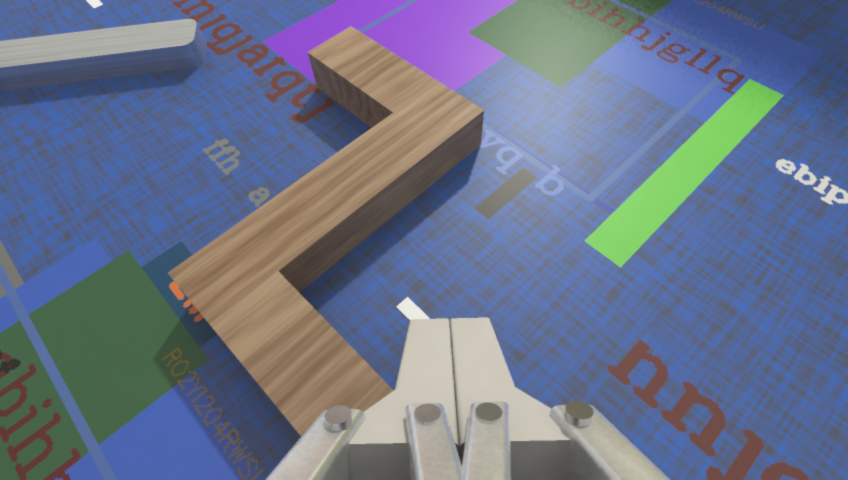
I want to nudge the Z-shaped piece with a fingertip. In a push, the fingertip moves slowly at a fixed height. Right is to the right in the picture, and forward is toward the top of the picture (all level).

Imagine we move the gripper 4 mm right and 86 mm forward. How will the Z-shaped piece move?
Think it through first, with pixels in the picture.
The push goes from (450, 345) to (454, 101).
In the picture, it goes mostly up.
The center of mass is at (346, 199).
The push's line passes right of the center of mass.
Pushing up, right of the center of mass, turns it counterclockwise.
Answer: It slides, and turns counterclockwise by about 15° (seen from above).
